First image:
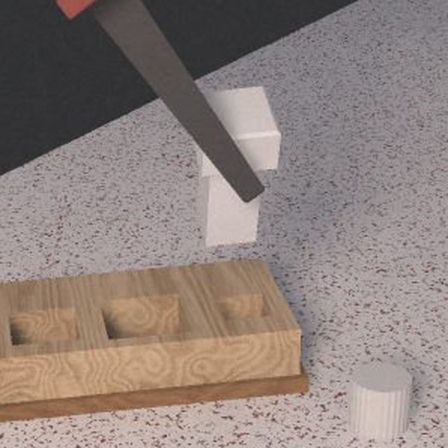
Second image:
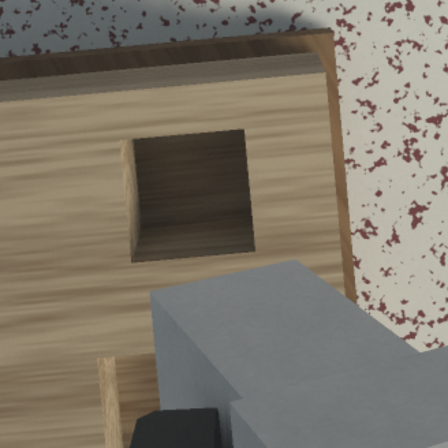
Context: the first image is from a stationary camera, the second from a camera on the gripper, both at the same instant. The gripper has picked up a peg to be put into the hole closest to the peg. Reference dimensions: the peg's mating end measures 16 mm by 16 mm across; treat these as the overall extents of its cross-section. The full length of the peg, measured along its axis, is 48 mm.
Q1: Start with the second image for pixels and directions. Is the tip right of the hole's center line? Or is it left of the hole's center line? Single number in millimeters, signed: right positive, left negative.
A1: 6

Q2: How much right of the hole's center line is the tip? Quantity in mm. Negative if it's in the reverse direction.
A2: 6

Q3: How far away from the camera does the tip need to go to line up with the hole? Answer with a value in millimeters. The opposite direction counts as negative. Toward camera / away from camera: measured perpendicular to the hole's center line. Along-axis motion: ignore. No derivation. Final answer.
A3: -6

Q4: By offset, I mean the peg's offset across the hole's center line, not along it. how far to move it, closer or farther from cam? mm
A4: closer, 6 mm

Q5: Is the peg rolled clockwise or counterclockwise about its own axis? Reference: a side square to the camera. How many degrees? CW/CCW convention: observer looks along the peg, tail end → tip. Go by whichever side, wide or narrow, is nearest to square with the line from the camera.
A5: clockwise, 35.5 deg

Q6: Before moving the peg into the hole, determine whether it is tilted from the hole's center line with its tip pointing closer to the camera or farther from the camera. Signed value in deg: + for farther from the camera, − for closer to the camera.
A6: 2.8

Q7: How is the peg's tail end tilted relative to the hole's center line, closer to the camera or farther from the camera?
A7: closer

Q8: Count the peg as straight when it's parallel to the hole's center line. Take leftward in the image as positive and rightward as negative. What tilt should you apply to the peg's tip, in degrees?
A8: -20.2°

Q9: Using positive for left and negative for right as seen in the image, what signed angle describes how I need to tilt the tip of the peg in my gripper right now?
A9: -20.2°
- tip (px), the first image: (225, 227)
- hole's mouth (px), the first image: (244, 306)
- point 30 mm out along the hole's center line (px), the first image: (245, 226)
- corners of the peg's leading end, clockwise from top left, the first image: (196, 212), (245, 207), (255, 242), (205, 247)
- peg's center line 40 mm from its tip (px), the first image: (233, 132)
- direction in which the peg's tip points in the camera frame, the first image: [0.06, 0.65, 0.75]
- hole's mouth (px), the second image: (187, 196)
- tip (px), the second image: (229, 349)
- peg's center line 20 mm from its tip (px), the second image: (306, 431)
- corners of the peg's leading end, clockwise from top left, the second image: (148, 290), (294, 258), (307, 405), (163, 443)
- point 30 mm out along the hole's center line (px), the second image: (174, 274)
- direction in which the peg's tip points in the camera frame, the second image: [-0.36, -0.03, 0.93]
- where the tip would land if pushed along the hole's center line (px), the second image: (232, 249)
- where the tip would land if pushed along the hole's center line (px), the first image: (225, 315)

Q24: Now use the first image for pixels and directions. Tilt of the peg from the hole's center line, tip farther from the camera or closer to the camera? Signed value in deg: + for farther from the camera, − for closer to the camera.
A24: 20.2
